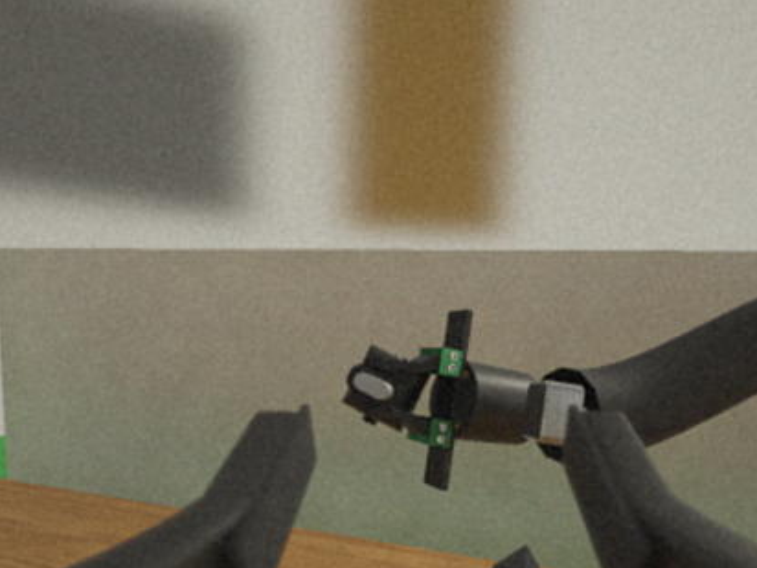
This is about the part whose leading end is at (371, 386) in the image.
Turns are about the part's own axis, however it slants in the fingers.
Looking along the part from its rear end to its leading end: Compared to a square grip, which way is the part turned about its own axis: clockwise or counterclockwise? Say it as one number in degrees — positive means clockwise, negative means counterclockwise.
-19
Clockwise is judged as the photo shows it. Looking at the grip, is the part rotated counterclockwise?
No
